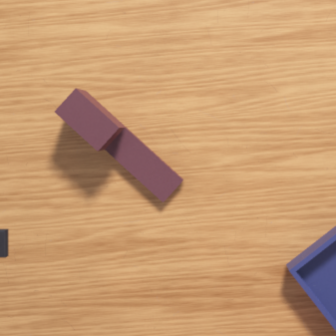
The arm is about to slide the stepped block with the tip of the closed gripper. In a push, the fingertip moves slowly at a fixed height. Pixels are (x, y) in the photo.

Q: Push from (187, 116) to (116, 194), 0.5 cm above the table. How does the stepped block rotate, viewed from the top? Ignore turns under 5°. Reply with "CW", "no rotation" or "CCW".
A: CW
